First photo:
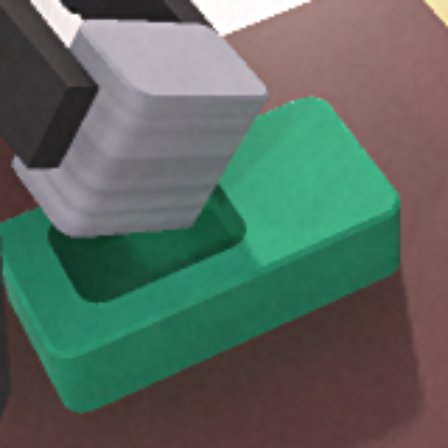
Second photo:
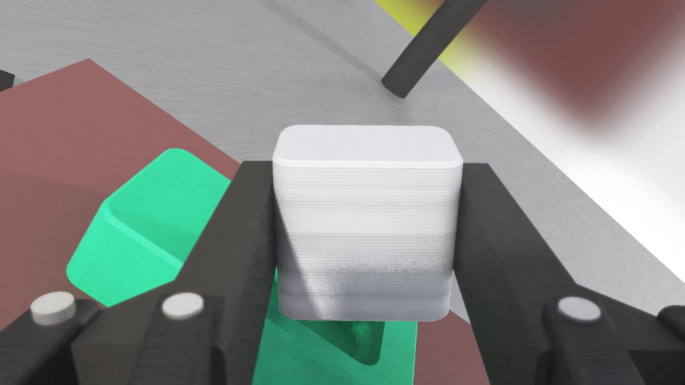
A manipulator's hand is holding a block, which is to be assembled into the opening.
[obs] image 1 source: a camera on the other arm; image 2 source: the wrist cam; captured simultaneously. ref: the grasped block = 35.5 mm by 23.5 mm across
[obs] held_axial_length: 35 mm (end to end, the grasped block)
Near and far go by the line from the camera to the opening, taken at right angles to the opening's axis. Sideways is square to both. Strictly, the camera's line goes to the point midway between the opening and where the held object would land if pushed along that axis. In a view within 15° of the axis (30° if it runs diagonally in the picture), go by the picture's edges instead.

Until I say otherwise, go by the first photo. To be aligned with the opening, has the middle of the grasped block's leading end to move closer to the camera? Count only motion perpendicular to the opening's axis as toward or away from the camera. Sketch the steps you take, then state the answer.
The first photo: lower end at (103,195), opening at (146,231)
The second photo: lower end at (362,291), opening at (318,294)
Let g be the gap along the axis, d the offset away from the first photo's camera, and s the offset to the right in the first photo
s ≈ -6.9 mm
In the first photo it looks 8.7 mm out along the axis: 0.65 g + 0.76 d + 0.01 s = 8.7
In the second photo it looks 6.9 mm out along the axis: 0.83 g - 0.56 d + 0.02 s = 6.9
Solving: g = 10.3 mm, d = 2.7 mm
Answer: yes
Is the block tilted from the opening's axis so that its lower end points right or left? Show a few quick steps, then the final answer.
Lower end at (103,195)
30 mm back along its center line: (167,77)
If it were straight, that would be at (79,88)
The difference has a component of 89.3 px right
At about 5.39 px/mm, that's 89.3 / 5.39 = 16.6 mm
Its tail end leans asin(16.6 / 30) = 34° that way, so its lower end points left
Answer: left
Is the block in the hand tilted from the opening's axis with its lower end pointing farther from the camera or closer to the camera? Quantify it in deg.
closer, 9°
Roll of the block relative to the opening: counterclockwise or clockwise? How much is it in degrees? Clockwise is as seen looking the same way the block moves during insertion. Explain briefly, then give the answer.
Across its lower end, its midline runs from (76,159) to (132,232)
Matched to the opening, that would run from (82,159) to (125,232)
So it's rolled about 8° counterclockwise
Answer: counterclockwise, 8°
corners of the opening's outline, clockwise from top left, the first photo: (39,226), (201,158), (255,237), (87,311)
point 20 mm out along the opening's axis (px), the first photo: (133,165)
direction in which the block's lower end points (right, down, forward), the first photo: [-0.47, 0.72, 0.51]
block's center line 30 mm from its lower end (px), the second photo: (365,163)
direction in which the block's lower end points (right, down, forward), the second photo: [-0.01, 0.92, 0.40]
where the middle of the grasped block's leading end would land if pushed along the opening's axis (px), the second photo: (336,320)
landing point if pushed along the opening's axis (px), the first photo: (111,228)
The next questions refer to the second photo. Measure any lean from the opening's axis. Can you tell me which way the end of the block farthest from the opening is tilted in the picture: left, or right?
Left
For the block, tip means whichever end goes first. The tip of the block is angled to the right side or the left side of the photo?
It is angled to the right side.
